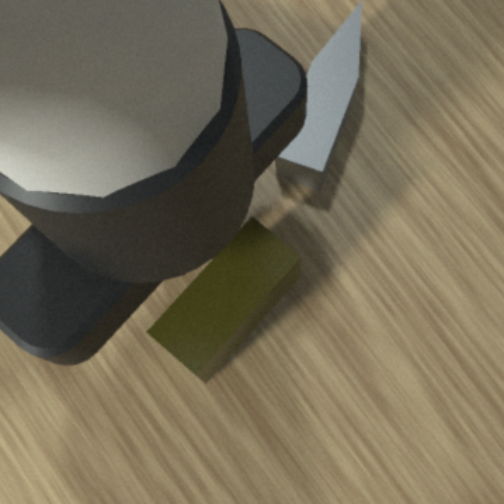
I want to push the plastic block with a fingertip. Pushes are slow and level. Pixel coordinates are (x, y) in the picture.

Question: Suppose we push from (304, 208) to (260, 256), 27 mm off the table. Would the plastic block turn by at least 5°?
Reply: No
